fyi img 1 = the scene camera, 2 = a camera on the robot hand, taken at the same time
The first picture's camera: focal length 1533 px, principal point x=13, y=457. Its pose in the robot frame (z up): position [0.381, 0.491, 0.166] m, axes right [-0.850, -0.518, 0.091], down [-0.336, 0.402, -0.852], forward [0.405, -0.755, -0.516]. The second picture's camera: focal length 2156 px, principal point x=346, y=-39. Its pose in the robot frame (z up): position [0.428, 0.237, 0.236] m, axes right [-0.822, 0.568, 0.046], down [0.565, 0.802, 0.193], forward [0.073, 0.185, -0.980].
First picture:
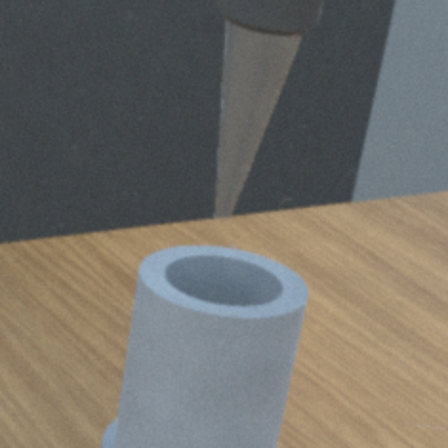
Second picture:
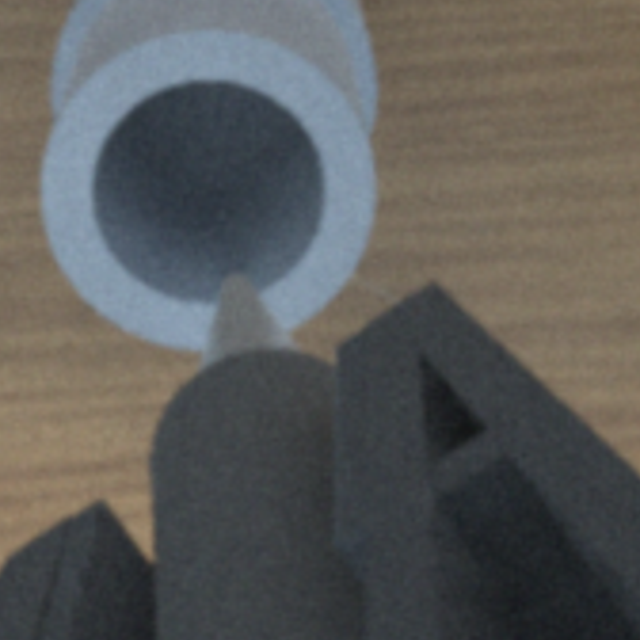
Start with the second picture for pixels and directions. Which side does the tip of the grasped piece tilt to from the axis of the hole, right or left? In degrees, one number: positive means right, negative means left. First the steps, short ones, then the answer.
Tip at x=236, y=288
50 mm back along its center line: x=293, y=598
If it were straight, that would be at x=232, y=607
The difference has a component of 60.2 px right
At about 18.7 px/mm, that's 60.2 / 18.7 = 3.2 mm
Its rear end leans asin(3.2 / 50) = 4° that way, so its tip points left
=> -4
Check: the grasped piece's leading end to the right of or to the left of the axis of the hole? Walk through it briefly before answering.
Tip at x=236, y=288, hole at x=208, y=192
Gap along the axis ≈ 11.9 mm
Pushed straight in, it lands at x=237, y=238
Its miss has a component of 29.5 px right
Scale that way ≈ 12.3 px/mm
Offset = 29.5 / 12.3 = 2.4 mm
=> Right
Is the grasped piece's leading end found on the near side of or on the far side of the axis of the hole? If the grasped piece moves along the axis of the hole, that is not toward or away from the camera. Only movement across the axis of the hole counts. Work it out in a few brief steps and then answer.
The second picture: tip at x=236, y=288, hole at x=208, y=192
The first picture: tip at x=222, y=217, hole at x=223, y=280
Let g be the gap along the axis, d the offset away from the second picture's camera, and s the offset to the right in the second picture
s ≈ 2.4 mm
In the second picture it looks 7.1 mm out along the axis: 0.3 g + 0.95 d - 0.02 s = 7.1
In the first picture it looks 9.3 mm out along the axis: 0.92 g - 0.21 d - 0.34 s = 9.3
Solving: g = 11.9 mm, d = 3.8 mm
=> Far side
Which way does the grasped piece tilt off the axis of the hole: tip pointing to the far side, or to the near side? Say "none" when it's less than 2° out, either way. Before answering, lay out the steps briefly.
If it were straight, the grasped piece would be seen about 20° from end-on
It's seen about 20° from end-on
Its rear end leans 20 - 20 = 0°
=> none
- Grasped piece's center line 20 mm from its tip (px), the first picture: x=249, y=93
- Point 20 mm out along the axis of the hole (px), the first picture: x=245, y=160
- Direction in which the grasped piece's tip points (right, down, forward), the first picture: [-0.12, 0.82, 0.56]
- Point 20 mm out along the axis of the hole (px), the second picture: x=204, y=275
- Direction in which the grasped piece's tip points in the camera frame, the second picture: [-0.11, -0.18, 0.98]
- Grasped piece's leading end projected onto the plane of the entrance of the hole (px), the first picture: x=209, y=288
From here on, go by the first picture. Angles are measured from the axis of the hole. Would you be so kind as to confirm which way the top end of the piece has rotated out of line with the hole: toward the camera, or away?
Toward
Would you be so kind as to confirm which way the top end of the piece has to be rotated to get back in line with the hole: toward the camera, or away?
Away
